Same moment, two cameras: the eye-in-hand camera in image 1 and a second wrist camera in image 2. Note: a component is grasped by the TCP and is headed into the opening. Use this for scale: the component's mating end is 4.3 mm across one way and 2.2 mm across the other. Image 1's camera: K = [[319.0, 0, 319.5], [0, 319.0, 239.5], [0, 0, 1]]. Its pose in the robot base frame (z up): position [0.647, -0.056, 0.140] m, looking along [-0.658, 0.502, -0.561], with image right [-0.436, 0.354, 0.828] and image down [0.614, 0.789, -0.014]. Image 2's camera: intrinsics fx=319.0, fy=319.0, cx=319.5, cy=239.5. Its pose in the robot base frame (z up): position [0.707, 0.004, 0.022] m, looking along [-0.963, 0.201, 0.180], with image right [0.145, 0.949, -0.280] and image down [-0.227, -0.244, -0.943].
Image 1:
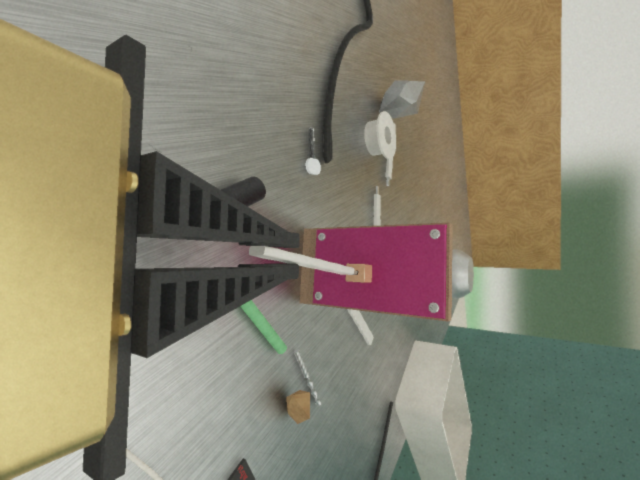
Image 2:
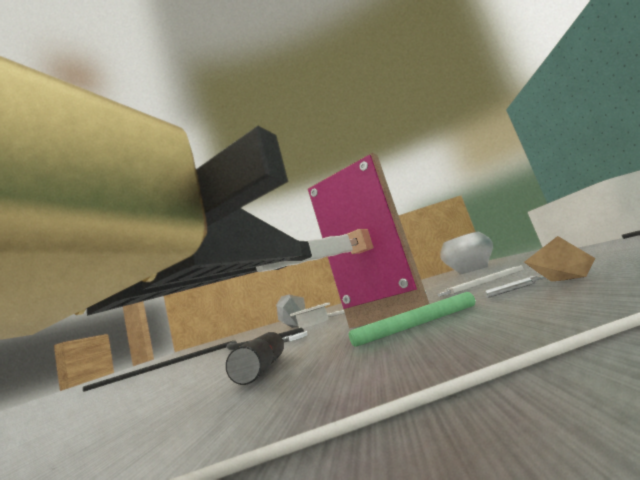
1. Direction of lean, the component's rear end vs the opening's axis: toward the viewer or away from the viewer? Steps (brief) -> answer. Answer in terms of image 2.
If it were straight, the component would be seen about 28° from end-on
It's seen about 32° from end-on
Its rear end leans 32 - 28 = 4° away from the viewer, so its tip points toward the viewer
Answer: Away
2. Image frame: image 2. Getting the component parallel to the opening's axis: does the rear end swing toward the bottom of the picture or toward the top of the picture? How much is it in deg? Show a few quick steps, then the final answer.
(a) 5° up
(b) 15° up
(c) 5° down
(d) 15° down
Tip at [355, 241]
30 mm back along its center line: [325, 247]
If it were straight, that would be at [328, 242]
The difference has a component of 4.8 px toward the bottom of the picture
At about 1.9 px/mm, that's 4.8 / 1.9 = 2.5 mm
Its rear end leans asin(2.5 / 30) = 5° that way, so its tip points toward the top of the picture
Answer: a
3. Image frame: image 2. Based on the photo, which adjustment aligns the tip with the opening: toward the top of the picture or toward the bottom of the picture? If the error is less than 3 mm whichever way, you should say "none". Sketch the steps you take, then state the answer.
Tip at [355, 241], opening at [355, 241]
Gap along the axis ≈ 0.4 mm
Pushed straight in, it lands at [355, 241]
Its miss has a component of 0.2 px toward the bottom of the picture
Scale that way ≈ 1.66 px/mm
Offset = 0.2 / 1.66 = 0.1 mm
Answer: none
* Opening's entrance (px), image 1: [354, 272]
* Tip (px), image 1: [354, 272]
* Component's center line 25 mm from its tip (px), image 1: [330, 267]
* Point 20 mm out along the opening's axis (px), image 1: [337, 271]
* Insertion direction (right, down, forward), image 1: [0.56, 0.12, 0.82]
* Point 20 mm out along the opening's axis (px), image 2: [338, 241]
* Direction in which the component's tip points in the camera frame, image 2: [0.61, -0.09, 0.79]
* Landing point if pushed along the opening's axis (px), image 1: [354, 272]
